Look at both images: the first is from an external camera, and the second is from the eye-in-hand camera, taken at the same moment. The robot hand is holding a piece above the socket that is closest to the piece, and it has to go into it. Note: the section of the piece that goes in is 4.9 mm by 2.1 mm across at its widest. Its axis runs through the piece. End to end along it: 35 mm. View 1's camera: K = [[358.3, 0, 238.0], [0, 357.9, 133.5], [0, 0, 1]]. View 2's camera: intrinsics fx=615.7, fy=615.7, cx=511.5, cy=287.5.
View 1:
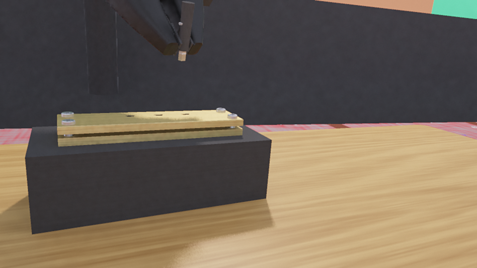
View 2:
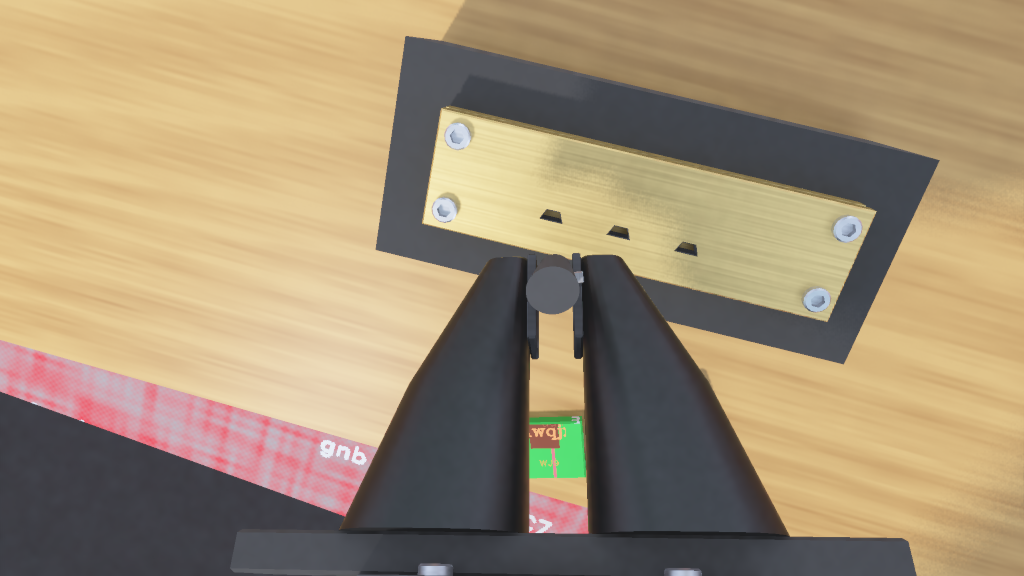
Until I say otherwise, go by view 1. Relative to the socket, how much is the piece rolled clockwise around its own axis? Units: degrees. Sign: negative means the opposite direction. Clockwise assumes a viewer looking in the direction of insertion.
-20
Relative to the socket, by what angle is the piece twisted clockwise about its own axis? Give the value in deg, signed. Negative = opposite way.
-20
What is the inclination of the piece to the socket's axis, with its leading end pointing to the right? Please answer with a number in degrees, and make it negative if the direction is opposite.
-4
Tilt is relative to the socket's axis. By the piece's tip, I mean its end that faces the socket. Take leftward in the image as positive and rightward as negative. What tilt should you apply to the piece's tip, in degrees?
-4°
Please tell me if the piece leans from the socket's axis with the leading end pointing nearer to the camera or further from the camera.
Further
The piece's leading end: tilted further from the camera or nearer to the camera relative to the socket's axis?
Further
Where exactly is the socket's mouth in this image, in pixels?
(185, 114)
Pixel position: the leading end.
(182, 60)
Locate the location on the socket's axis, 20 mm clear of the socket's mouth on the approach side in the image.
(186, 83)
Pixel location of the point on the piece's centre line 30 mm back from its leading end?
(187, 11)
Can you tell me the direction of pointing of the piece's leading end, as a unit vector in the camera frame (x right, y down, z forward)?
[-0.17, 0.89, 0.43]
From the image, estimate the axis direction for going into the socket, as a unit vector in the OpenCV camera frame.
[-0.07, 0.96, 0.26]
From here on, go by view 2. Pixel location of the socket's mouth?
(552, 215)
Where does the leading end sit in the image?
(555, 265)
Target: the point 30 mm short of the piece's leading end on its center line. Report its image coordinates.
(553, 285)
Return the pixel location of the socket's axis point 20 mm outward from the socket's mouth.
(547, 236)
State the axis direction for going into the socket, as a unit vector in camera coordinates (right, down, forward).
[0.11, -0.34, 0.93]
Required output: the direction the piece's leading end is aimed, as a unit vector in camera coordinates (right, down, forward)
[0.08, -0.14, 0.99]
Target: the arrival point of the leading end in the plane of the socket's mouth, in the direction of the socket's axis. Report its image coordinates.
(561, 223)
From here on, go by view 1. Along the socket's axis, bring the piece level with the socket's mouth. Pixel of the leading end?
(180, 113)
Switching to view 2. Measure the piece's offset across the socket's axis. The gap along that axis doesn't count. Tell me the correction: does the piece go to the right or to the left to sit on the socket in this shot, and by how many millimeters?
To the left, 2 millimeters
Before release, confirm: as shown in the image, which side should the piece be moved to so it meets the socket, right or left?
Left
